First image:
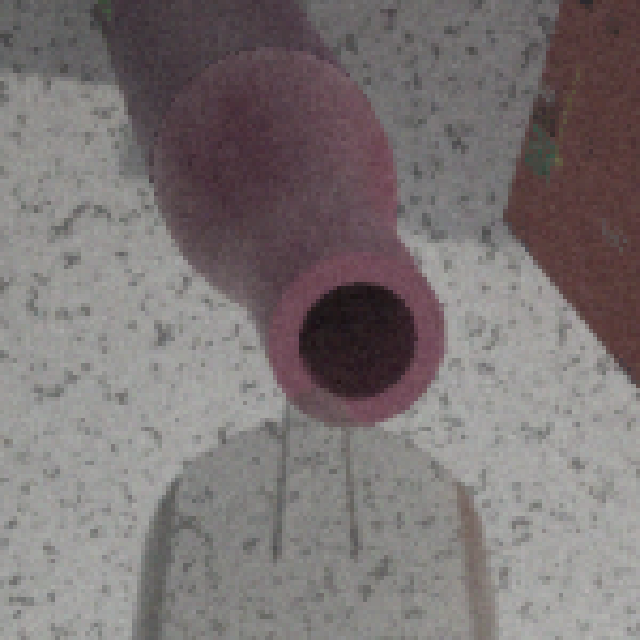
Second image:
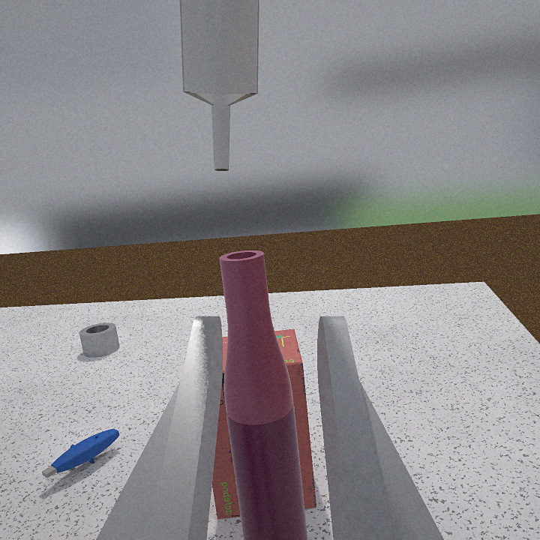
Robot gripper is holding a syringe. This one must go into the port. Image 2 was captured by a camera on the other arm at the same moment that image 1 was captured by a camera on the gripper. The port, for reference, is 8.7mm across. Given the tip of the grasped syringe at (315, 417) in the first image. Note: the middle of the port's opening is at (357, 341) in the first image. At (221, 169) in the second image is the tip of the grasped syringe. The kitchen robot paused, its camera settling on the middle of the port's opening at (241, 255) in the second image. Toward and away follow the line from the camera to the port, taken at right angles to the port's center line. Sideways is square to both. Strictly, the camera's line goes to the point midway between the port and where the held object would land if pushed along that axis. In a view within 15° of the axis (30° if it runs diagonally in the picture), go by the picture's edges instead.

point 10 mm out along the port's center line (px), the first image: (382, 388)
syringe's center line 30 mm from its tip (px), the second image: (220, 46)
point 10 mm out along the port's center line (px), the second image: (237, 221)
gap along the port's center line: 25.3 mm
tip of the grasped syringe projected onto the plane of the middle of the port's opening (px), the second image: (233, 262)
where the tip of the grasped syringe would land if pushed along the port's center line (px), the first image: (262, 292)
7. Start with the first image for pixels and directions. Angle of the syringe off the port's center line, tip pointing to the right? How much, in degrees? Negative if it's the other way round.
10
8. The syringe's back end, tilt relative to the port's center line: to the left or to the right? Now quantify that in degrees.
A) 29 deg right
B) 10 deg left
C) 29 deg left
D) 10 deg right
B
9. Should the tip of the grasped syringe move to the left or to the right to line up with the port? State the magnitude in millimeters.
right, 4.6 mm
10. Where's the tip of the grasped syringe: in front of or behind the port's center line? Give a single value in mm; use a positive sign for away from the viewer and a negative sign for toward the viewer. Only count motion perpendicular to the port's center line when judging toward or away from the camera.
-6.4
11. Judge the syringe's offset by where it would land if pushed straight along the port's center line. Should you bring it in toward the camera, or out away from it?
Out away from it
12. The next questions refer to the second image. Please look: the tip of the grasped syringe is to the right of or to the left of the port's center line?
left
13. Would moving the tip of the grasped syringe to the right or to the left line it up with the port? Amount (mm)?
right, 2.6 mm
